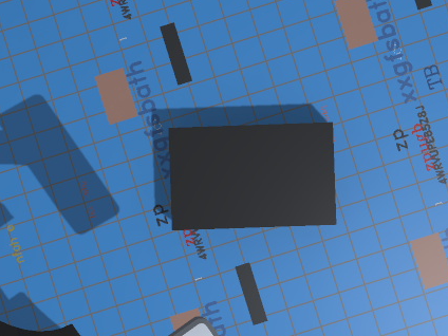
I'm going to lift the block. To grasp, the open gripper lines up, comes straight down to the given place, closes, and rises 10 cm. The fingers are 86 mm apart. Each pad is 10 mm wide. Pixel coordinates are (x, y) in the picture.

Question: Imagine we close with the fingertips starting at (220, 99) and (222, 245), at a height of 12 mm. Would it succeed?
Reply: Yes
